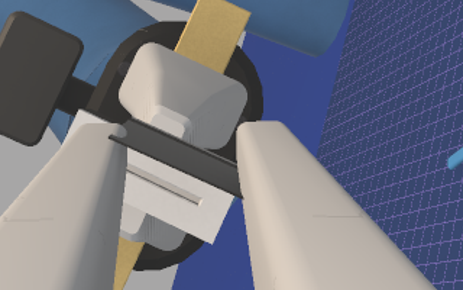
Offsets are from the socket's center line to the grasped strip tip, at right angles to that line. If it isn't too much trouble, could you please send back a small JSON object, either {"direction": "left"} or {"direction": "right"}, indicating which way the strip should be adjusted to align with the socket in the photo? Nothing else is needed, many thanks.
{"direction": "left"}
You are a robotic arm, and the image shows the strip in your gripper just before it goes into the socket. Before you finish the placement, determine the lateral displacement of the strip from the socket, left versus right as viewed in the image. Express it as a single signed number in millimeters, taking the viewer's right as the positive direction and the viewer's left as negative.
+7 mm
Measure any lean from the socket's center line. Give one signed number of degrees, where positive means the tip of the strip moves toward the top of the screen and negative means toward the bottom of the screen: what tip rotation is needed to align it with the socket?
-2
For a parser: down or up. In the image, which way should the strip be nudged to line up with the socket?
down
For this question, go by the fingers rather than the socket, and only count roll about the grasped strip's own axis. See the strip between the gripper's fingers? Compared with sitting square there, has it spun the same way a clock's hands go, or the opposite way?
It has spun the same way as a clock's hands, by 25°.
